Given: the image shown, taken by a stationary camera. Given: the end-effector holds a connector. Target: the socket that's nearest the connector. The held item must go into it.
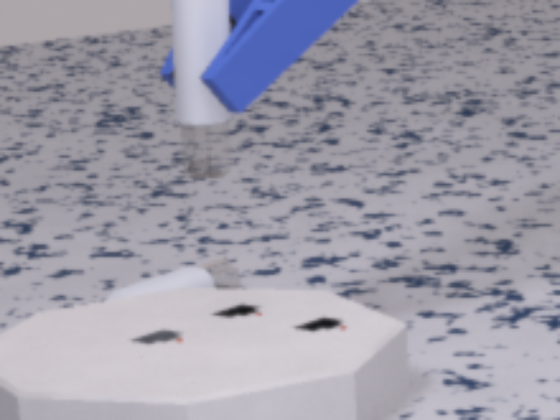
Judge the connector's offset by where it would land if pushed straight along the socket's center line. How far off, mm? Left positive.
5.3 mm

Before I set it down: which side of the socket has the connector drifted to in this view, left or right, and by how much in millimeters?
Left, 5.3 millimeters

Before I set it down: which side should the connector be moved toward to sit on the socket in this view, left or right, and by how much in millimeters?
Right, 5.3 millimeters

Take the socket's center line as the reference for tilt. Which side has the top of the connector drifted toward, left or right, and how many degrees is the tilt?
Right, 2°
